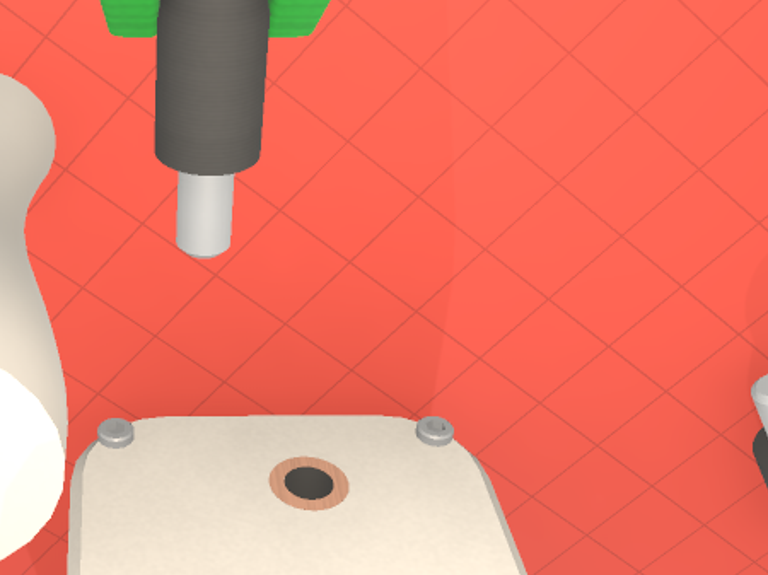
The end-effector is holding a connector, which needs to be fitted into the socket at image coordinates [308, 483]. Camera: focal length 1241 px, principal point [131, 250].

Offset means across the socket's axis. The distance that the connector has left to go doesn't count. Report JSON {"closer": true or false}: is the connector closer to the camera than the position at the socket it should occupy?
{"closer": true}

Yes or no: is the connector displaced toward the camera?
Yes

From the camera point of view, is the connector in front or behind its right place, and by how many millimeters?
In front, 6.0 mm

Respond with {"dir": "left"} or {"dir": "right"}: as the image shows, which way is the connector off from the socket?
{"dir": "left"}

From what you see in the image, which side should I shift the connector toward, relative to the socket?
The right

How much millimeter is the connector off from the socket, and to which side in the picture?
13.4 mm to the left
